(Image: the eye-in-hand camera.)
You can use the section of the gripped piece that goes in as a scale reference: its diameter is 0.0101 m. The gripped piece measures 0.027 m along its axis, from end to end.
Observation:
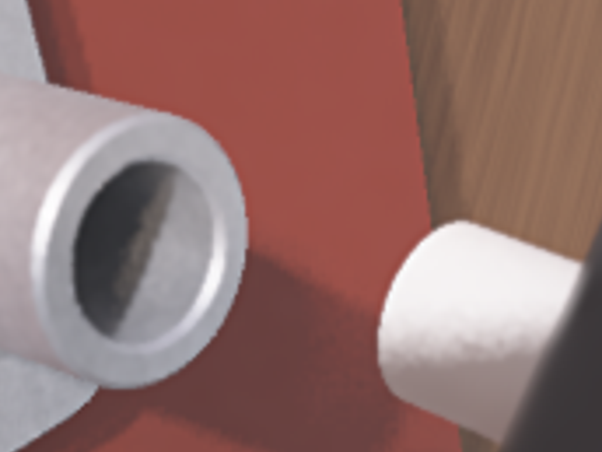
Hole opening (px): (151, 255)
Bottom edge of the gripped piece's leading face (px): (408, 401)
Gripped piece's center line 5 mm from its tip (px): (515, 344)
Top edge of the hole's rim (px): (177, 164)
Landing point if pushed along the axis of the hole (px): (227, 250)
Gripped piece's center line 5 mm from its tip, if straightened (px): (516, 335)
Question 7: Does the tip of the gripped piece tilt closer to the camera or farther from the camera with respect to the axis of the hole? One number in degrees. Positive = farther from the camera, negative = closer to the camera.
-2
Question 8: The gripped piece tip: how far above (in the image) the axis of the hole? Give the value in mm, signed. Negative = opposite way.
1.5
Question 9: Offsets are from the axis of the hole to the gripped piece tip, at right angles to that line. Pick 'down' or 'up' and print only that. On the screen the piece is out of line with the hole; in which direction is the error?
up
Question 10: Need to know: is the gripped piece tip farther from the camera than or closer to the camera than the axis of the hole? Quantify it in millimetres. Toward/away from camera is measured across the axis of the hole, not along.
Farther, 5.6 mm
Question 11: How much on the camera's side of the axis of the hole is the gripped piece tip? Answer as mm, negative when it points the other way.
-5.6
